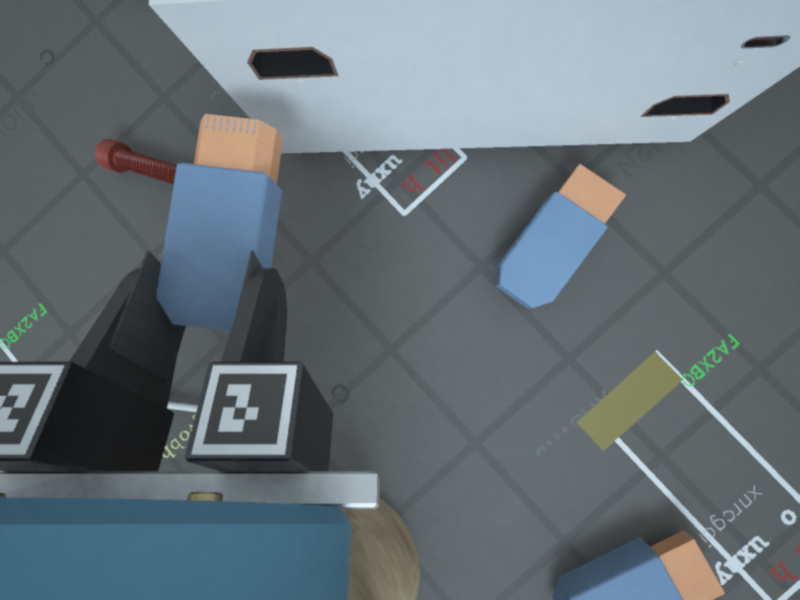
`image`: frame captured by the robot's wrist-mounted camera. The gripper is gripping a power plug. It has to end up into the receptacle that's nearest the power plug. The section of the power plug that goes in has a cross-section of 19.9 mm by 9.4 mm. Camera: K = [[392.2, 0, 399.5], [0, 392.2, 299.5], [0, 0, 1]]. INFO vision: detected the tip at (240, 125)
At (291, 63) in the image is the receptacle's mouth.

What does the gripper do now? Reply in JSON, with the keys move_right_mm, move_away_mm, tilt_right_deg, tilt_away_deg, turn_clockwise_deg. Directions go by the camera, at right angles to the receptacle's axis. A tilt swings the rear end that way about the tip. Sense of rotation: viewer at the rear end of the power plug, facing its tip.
{"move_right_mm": 12.2, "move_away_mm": -6.1, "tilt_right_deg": 7, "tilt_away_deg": -2, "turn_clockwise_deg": -4}
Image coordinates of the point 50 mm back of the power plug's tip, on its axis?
(211, 315)
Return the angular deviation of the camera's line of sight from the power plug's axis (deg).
67 degrees
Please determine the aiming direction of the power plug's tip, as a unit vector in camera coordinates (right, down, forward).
[0.12, -0.99, 0.06]
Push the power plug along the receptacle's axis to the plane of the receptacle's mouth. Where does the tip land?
(241, 67)
